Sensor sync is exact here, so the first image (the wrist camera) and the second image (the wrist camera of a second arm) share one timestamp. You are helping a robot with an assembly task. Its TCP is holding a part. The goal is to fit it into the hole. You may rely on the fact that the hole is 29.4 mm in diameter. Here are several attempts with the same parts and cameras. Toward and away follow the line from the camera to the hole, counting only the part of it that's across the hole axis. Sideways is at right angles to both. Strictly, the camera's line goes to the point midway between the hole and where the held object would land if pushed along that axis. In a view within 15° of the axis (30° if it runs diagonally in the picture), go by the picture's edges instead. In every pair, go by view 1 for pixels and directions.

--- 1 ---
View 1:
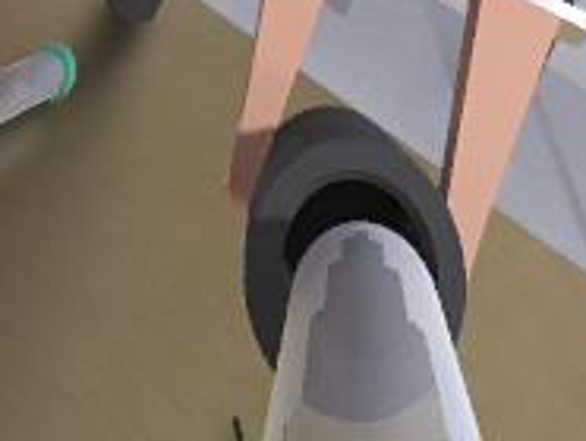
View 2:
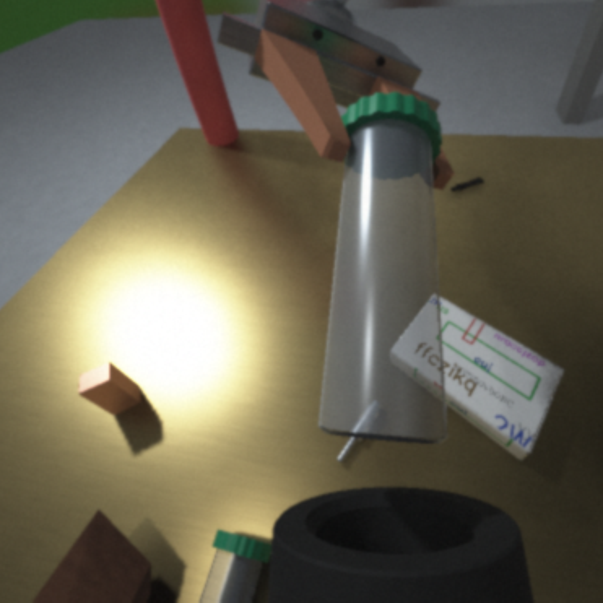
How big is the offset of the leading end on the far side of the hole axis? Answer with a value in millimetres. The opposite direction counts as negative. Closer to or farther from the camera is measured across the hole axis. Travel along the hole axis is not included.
2.6
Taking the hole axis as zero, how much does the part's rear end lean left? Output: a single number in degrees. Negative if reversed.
6
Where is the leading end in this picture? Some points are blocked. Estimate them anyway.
[364, 313]
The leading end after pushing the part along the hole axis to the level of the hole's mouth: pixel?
[356, 287]
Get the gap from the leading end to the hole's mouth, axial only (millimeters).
12.6

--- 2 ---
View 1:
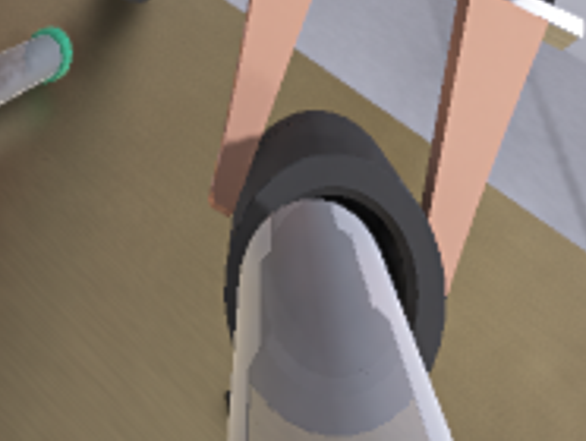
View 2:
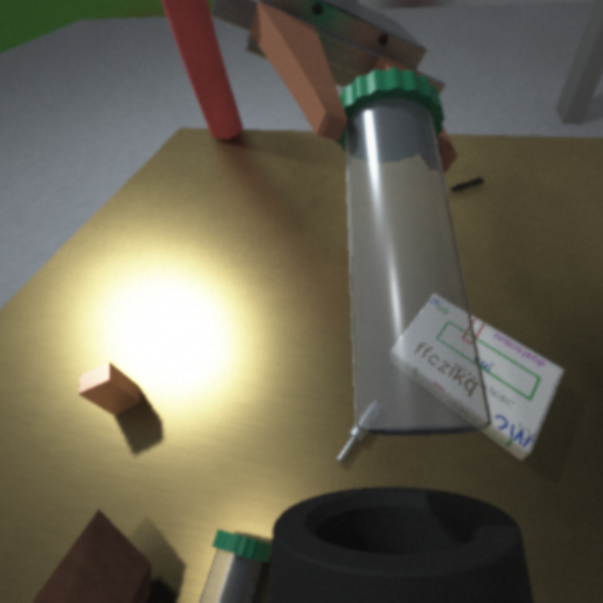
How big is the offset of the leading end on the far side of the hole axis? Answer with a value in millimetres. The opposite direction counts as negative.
-5.8
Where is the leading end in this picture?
[312, 286]
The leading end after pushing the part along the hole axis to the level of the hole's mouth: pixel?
[308, 257]
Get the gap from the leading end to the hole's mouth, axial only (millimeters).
14.2

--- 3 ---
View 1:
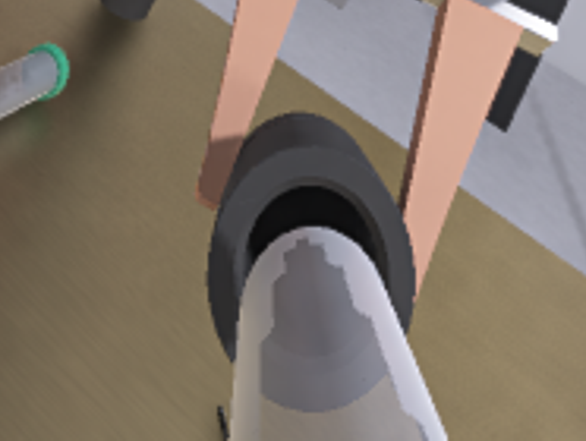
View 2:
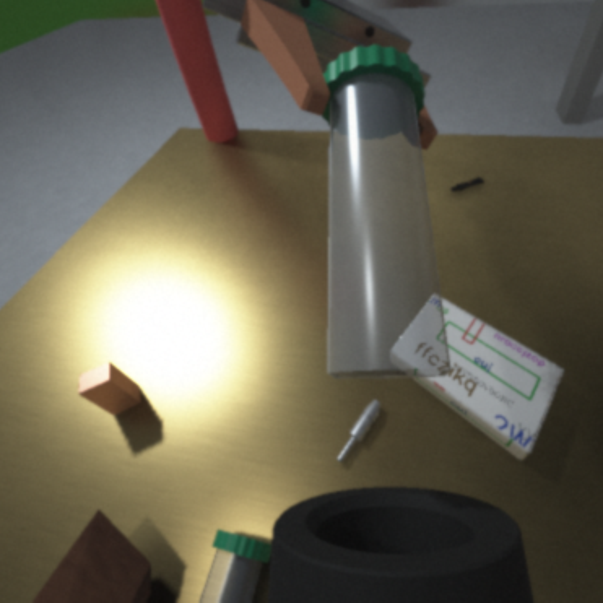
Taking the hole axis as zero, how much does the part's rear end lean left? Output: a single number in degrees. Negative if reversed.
0
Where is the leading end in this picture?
[314, 318]
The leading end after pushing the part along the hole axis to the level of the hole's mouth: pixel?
[306, 271]
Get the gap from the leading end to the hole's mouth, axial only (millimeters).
24.1
